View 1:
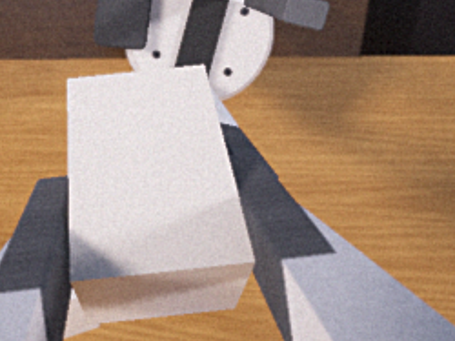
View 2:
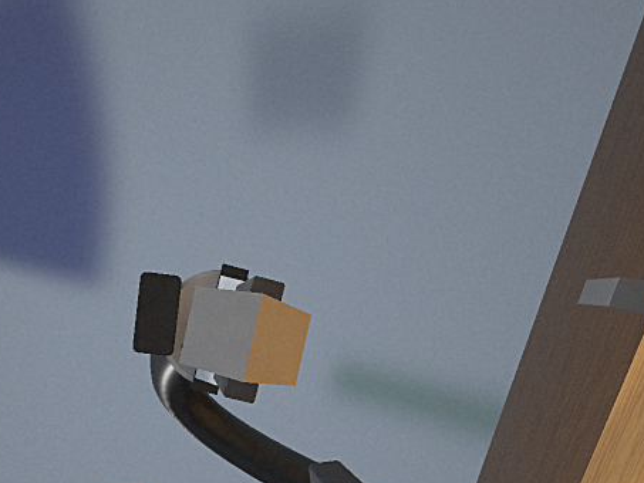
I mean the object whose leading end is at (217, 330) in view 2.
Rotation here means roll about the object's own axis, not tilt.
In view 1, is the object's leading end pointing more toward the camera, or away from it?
Away

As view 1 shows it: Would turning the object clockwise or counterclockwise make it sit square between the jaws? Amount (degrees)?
Counterclockwise, 3°
